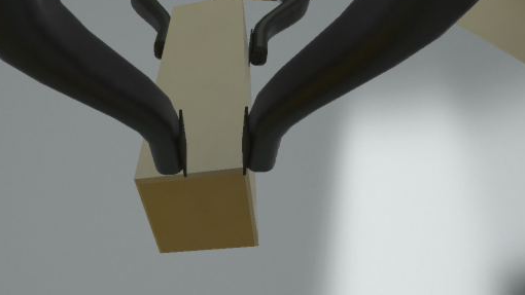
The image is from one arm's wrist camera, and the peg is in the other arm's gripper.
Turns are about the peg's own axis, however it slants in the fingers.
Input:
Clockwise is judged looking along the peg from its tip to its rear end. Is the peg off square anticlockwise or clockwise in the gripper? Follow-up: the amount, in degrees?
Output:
13 degrees anticlockwise
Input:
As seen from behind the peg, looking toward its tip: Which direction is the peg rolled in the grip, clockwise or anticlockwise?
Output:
clockwise
